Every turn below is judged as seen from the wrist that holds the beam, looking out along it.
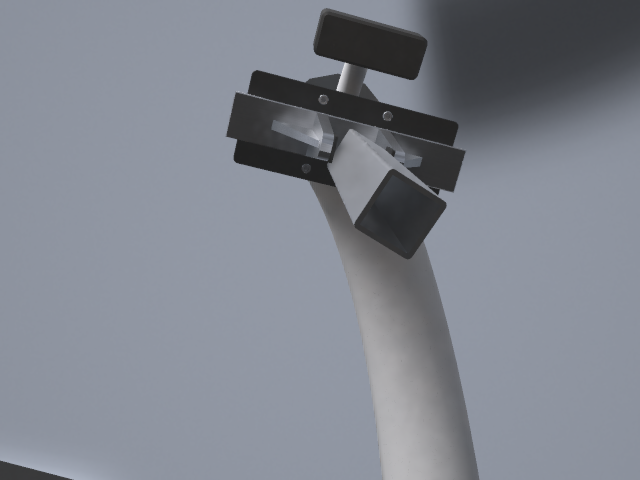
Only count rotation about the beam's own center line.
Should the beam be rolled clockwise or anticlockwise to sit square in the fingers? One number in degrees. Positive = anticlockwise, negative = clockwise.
-18.1
